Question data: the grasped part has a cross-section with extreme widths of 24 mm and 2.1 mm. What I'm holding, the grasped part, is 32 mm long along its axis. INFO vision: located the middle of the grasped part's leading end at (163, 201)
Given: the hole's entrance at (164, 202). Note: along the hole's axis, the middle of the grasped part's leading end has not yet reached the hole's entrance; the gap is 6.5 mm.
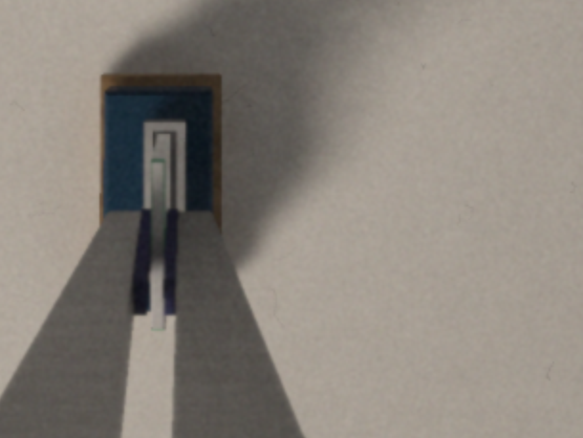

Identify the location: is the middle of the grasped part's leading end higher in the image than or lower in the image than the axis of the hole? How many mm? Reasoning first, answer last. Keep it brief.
Leading end at (163, 201), hole at (164, 202)
Gap along the axis ≈ 6.5 mm
Pushed straight in, it lands at (164, 194)
Its miss has a component of 7.7 px toward the top of the picture
Scale that way ≈ 5.41 px/mm
Offset = 7.7 / 5.41 = 1.4 mm
Answer: higher, 1.4 mm
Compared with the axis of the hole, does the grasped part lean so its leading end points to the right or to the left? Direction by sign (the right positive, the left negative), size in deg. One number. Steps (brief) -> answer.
Leading end at (163, 201)
30 mm back along its center line: (158, 242)
If it were straight, that would be at (158, 242)
The difference has a component of 0.0 px to the right
At about 6.88 px/mm, that's 0.0 / 6.88 = 0.0 mm
Its tail end leans asin(0.0 / 30) = 0° that way
Answer: 0
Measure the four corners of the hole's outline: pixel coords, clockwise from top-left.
(152, 130), (176, 130), (176, 273), (152, 273)
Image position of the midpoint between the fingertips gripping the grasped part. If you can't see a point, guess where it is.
(160, 223)
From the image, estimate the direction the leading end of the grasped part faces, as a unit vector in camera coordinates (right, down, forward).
[0.00, 0.02, 1.00]
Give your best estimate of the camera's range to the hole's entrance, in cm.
17.2 cm
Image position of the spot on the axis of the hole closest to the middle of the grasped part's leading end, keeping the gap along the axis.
(163, 209)
